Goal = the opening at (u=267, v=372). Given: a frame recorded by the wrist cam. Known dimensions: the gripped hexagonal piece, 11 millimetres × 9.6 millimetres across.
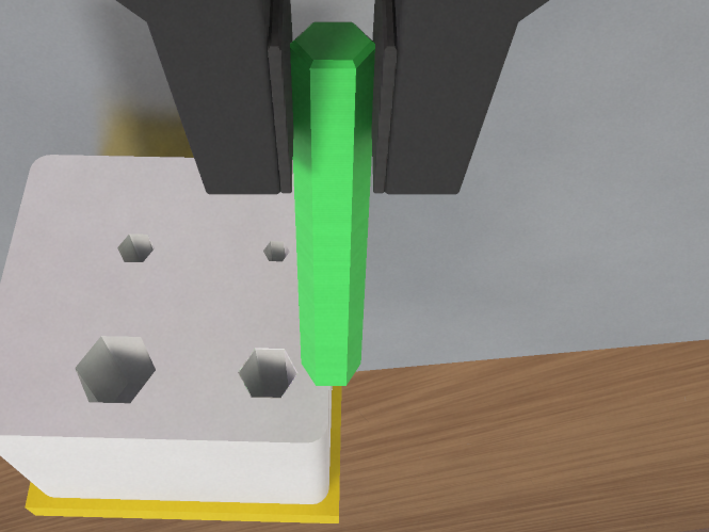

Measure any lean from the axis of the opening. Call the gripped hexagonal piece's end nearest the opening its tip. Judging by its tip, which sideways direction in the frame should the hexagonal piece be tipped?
Right
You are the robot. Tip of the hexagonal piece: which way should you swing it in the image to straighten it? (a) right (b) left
a
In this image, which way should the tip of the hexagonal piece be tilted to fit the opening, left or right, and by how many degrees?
Right, 2 degrees
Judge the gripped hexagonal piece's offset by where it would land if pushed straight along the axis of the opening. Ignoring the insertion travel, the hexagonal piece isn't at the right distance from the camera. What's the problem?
It's too close to the camera.
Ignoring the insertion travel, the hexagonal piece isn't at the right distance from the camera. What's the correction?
Move it farther from the camera.
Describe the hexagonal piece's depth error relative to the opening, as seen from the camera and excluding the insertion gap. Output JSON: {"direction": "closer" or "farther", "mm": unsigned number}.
{"direction": "closer", "mm": 4.0}
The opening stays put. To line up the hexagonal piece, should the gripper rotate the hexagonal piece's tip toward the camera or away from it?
Rotate the tip 12° away from the camera.
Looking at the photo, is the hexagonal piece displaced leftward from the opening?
No
